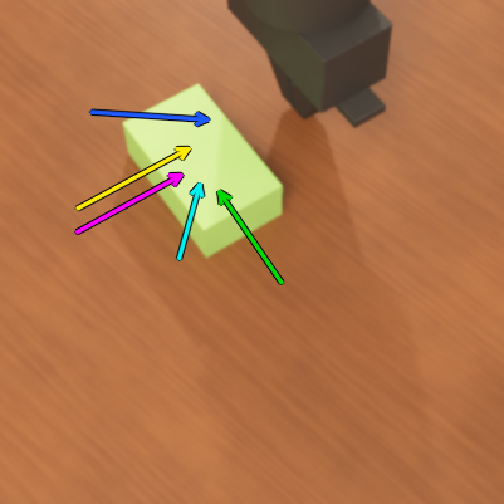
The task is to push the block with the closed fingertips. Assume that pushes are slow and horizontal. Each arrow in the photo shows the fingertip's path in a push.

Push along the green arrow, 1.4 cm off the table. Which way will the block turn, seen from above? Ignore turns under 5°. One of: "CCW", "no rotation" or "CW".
no rotation
